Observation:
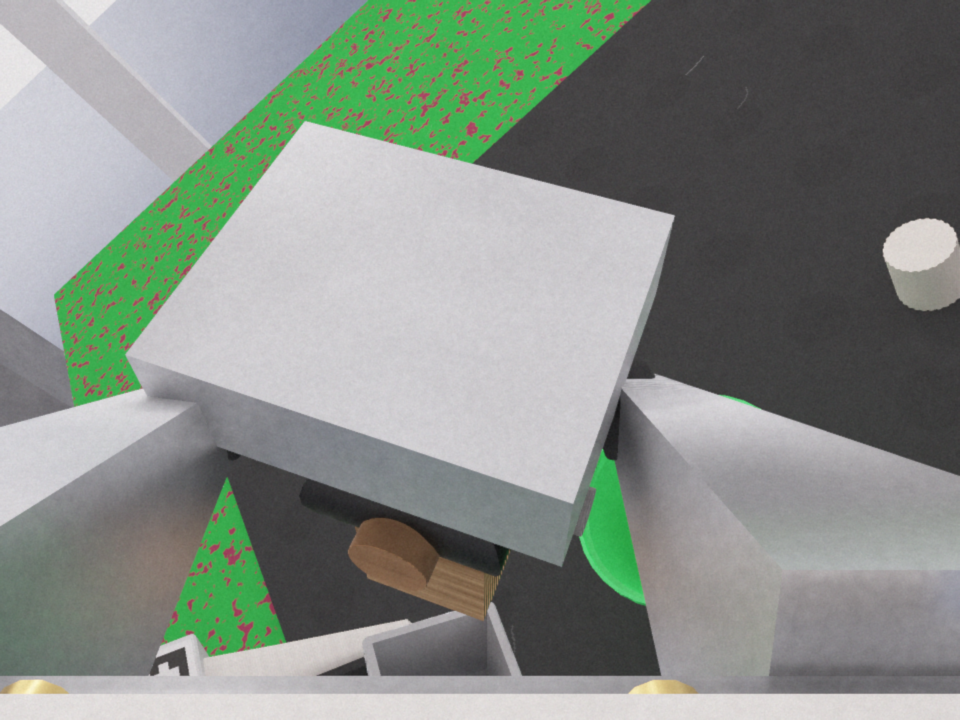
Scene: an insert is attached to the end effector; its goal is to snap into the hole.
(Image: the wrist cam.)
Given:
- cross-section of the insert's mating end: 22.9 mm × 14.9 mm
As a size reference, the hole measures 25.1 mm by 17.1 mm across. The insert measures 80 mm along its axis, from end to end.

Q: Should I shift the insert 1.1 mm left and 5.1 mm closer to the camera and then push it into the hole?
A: No. Swing the insert's rear end 10 degrees farther from the camera, pivoting on its tip. Turn it 39 degrees counterclockwise, as seen from its rear end. Then make that move, and push it straight in.
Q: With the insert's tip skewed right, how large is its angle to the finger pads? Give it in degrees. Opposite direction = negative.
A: 0
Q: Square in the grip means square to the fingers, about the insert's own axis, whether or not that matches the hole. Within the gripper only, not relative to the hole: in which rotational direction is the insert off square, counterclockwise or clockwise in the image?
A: Clockwise
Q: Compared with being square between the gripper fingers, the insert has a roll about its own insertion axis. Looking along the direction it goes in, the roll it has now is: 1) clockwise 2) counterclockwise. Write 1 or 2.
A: 1
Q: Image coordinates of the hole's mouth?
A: [441, 661]
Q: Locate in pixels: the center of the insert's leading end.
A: [440, 566]
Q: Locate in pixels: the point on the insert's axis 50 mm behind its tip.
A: [428, 421]
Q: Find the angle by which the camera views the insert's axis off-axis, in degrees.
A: 24 degrees
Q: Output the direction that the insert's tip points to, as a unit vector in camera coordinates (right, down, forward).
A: [0.00, 0.60, 0.80]
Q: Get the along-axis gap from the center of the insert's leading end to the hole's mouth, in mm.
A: 26.8 mm
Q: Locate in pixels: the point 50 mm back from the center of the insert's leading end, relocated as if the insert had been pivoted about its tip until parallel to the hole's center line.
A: [427, 376]
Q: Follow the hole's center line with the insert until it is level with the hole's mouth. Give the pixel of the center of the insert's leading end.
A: [445, 638]
